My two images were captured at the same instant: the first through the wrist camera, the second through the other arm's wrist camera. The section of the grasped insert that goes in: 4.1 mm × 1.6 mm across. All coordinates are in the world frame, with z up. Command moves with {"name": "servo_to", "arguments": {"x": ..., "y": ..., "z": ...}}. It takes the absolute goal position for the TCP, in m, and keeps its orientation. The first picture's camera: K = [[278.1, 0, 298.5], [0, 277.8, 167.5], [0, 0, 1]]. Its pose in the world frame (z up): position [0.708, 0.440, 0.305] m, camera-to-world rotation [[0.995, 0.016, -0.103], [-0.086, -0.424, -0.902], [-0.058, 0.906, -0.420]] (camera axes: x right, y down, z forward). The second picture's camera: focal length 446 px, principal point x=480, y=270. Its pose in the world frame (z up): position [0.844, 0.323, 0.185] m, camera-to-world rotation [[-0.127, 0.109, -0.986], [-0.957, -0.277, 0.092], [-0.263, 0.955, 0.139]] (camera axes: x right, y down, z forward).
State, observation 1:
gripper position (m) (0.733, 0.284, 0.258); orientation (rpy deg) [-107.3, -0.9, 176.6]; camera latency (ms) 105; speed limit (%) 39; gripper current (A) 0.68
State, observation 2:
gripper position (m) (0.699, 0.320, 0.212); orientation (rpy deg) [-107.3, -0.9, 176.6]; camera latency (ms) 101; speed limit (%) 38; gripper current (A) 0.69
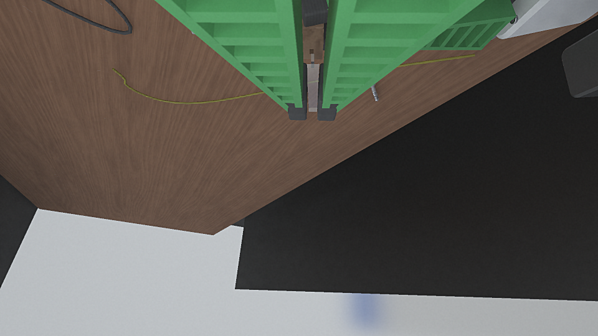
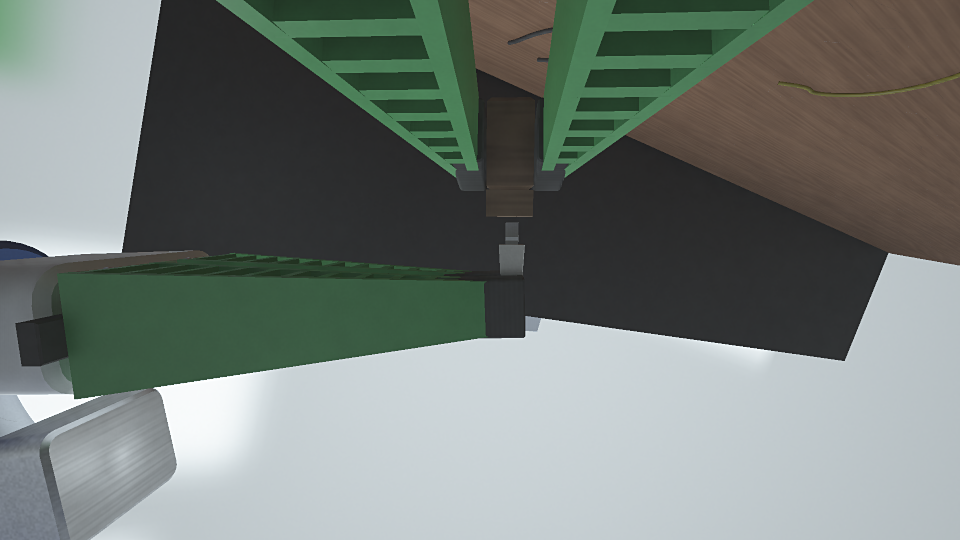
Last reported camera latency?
101 ms
